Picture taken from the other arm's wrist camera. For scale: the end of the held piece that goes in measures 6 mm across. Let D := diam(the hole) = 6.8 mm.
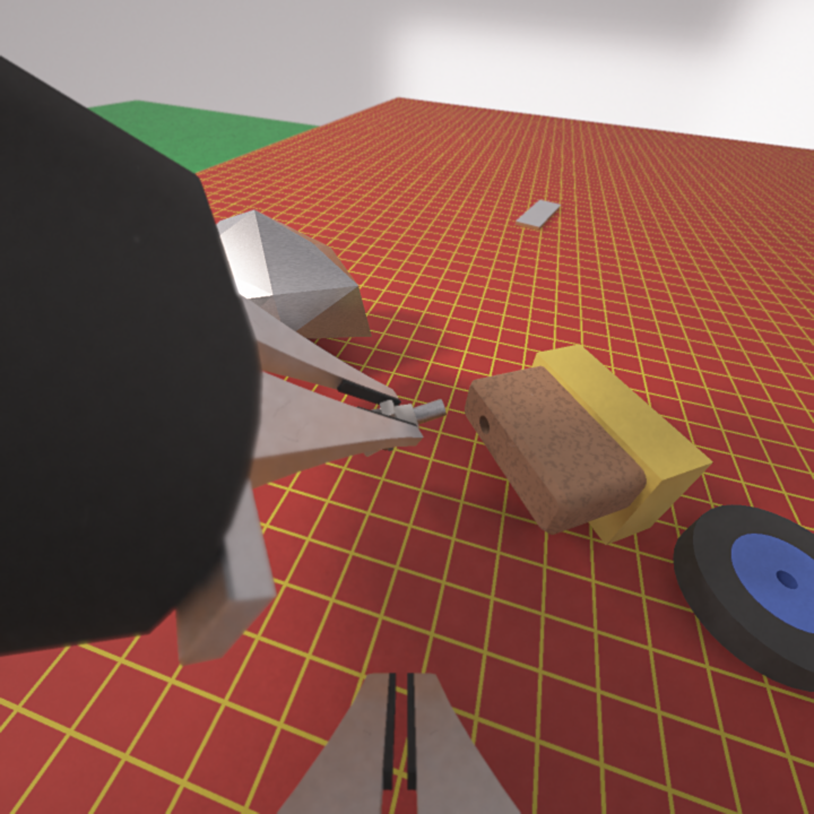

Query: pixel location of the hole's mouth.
[484, 424]

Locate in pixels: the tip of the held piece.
[443, 407]

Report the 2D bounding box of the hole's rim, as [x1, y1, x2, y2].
[479, 415, 489, 434]

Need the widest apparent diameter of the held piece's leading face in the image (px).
17 px

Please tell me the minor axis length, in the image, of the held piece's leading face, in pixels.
1 px

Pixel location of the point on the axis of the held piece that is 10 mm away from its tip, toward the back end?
[416, 416]

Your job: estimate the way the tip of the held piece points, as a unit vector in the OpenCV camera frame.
[0.95, -0.31, -0.03]

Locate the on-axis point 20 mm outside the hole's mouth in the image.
[432, 438]

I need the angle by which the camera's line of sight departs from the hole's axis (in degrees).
62.5 deg

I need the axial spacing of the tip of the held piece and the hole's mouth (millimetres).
13 mm

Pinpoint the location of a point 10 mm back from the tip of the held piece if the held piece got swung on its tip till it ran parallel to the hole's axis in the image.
[417, 413]

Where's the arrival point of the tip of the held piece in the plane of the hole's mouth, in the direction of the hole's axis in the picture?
[476, 399]

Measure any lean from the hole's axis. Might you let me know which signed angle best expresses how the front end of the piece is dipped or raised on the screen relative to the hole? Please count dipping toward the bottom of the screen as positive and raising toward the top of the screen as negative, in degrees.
-4.7°

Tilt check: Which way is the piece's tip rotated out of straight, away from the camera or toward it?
The tip is rotated 19.6° toward the camera.

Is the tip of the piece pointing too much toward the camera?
Yes

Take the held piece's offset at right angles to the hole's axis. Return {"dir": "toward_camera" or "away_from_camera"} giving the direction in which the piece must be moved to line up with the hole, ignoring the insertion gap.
{"dir": "toward_camera"}

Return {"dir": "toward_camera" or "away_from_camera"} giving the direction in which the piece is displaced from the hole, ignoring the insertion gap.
{"dir": "away_from_camera"}
